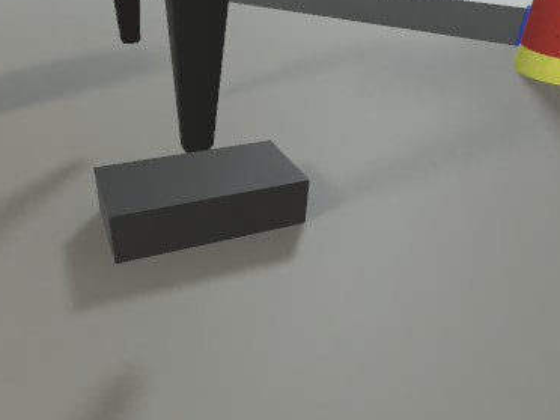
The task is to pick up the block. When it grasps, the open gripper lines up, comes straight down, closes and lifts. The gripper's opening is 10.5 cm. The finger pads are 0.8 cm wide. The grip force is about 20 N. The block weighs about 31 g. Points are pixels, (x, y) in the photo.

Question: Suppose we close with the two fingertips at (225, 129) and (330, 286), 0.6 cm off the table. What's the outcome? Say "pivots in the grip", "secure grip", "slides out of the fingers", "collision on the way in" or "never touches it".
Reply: secure grip
